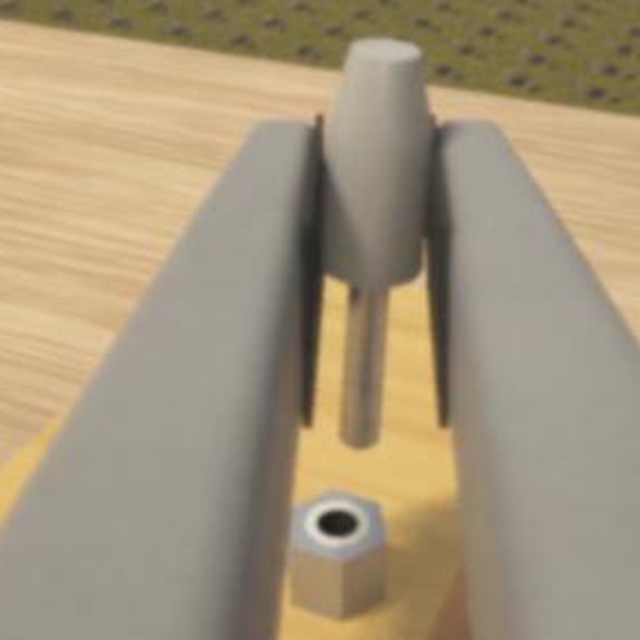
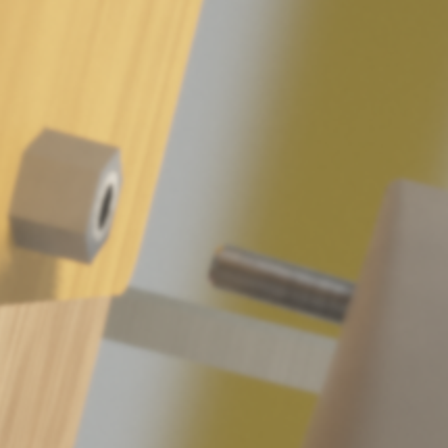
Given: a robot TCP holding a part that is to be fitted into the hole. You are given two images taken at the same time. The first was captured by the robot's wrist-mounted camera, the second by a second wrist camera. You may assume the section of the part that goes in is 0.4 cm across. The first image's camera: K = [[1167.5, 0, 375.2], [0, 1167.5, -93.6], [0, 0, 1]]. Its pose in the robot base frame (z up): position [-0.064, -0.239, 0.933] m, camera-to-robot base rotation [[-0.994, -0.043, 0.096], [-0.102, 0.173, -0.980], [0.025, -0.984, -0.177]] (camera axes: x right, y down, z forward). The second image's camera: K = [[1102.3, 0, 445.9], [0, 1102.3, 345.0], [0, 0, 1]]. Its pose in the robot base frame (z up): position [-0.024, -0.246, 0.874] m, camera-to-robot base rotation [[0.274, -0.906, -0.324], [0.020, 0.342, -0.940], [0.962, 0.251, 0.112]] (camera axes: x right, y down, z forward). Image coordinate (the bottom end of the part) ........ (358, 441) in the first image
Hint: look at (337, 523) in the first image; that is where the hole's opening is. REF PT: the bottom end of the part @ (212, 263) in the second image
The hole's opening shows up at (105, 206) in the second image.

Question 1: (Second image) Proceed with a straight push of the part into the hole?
Not yet. Move the part 2.4 mm up in the image and 0.7 mm farther from the camera. Then slide it straight in.
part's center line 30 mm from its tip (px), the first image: (379, 139)
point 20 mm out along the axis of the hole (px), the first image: (341, 334)
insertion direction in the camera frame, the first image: [-0.03, 0.98, 0.18]
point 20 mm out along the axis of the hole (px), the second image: (332, 267)
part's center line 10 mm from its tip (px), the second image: (324, 297)
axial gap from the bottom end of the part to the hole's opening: 10.0 mm
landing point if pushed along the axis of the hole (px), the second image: (96, 233)
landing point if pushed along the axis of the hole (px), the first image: (356, 535)
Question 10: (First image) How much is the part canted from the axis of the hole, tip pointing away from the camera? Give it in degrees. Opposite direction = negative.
0
